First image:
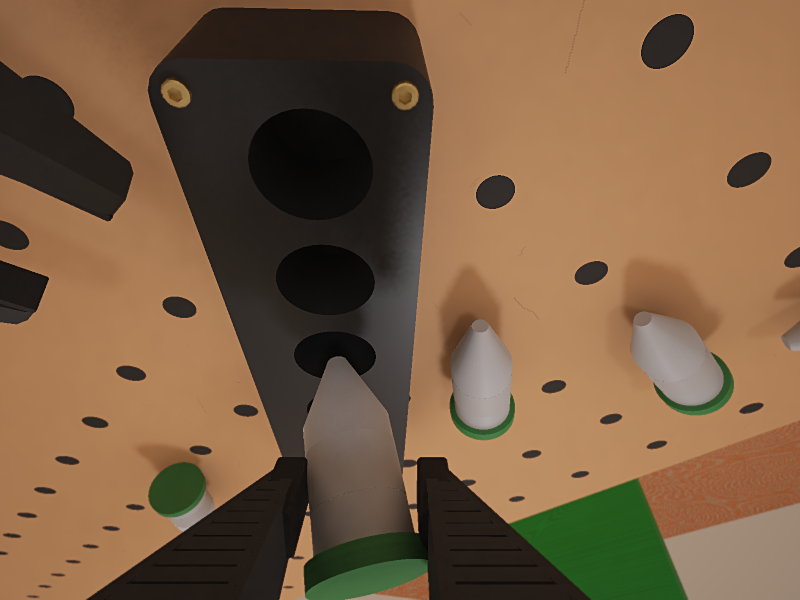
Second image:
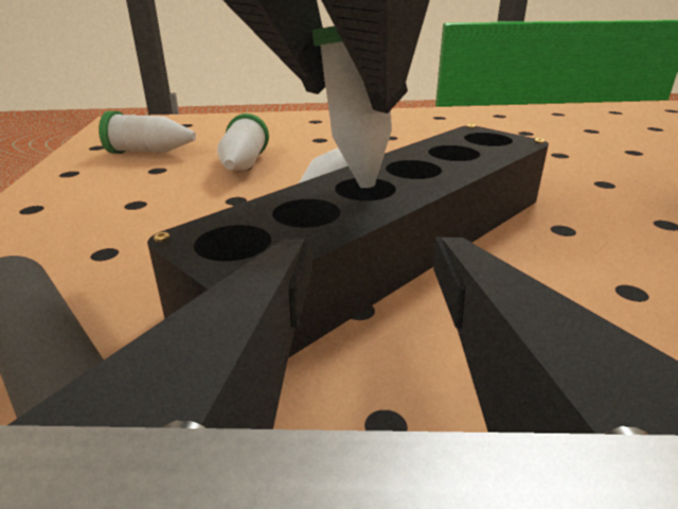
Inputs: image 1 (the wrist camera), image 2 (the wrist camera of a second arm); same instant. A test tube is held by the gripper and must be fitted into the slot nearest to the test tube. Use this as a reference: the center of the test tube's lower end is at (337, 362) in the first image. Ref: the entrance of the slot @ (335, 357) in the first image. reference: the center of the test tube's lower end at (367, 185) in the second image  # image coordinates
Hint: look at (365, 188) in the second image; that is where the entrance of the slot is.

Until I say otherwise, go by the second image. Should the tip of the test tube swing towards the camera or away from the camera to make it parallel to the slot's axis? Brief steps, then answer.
Tip at (367, 185)
30 mm back along its center line: (359, 110)
If it were straight, that would be at (369, 111)
The difference has a component of 2.3 px away from the camera
At about 0.63 px/mm, that's 2.3 / 0.63 = 3.7 mm
Its rear end leans asin(3.7 / 30) = 7° that way, so its tip points towards the camera
Final answer: away

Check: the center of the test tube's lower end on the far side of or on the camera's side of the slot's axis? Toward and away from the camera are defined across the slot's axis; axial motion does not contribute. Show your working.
The second image: tip at (367, 185), slot at (365, 188)
The first image: tip at (337, 362), slot at (335, 357)
Let g be the gap along the axis, d the offset away from the second image's camera, and s the offset to the right in the second image
s ≈ 0.8 mm
In the second image it looks 1.2 mm out along the axis: 0.93 g + 0.38 d = 1.2
In the first image it looks 0.6 mm across the axis (right is positive): 0.75 d - 0.67 s = 0.6
Solving: g = 0.7 mm, d = 1.5 mm
Final answer: far side

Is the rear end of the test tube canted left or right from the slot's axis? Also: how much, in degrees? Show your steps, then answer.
Tip at (367, 185)
30 mm back along its center line: (359, 110)
If it were straight, that would be at (369, 111)
The difference has a component of 9.6 px left
At about 2.6 px/mm, that's 9.6 / 2.6 = 3.7 mm
Its rear end leans asin(3.7 / 30) = 7° that way, so its tip points right
Final answer: left, 7°
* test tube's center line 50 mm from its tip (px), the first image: (363, 532)
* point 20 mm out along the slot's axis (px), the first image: (331, 415)
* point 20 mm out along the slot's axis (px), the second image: (366, 140)
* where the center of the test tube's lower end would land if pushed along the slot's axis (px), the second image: (367, 187)
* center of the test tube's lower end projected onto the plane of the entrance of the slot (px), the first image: (337, 360)

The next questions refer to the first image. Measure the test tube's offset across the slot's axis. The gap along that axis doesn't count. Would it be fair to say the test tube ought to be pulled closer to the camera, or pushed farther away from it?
pulled

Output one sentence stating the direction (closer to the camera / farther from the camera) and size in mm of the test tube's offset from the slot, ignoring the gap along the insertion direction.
The test tube is 1.6 mm farther from the camera.
